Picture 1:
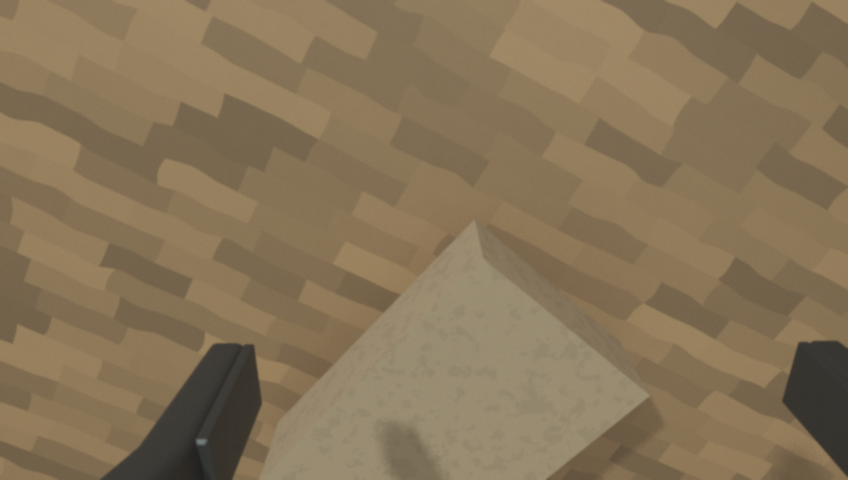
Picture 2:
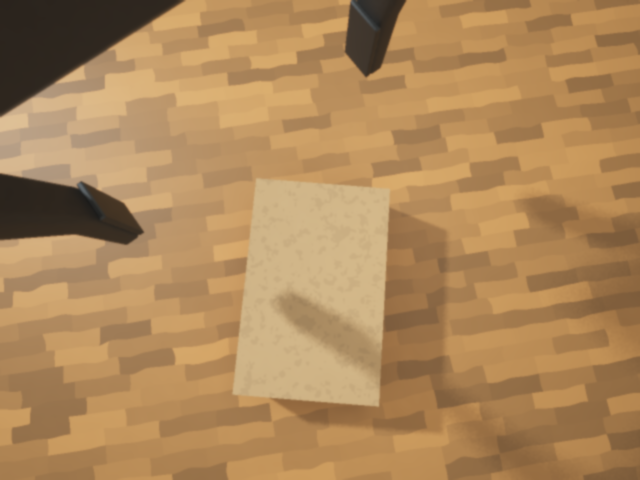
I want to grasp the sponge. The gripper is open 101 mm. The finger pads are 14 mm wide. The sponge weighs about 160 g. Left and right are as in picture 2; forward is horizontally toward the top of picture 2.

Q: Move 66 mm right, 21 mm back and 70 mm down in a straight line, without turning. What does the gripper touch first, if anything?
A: The sponge
